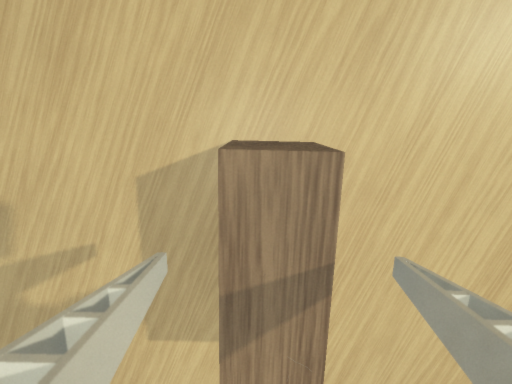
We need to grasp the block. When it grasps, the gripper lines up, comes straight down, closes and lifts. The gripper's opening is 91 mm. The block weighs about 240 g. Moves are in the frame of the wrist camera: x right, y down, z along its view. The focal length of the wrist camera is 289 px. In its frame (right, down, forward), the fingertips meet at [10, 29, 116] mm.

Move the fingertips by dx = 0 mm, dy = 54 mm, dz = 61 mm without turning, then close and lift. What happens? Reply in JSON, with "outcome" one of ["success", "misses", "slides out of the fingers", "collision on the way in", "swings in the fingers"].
{"outcome": "success"}

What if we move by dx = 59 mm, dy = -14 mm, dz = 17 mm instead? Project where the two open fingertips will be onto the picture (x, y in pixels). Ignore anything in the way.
[305, 223] and [503, 227]

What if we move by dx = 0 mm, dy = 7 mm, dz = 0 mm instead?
[167, 279] and [393, 283]
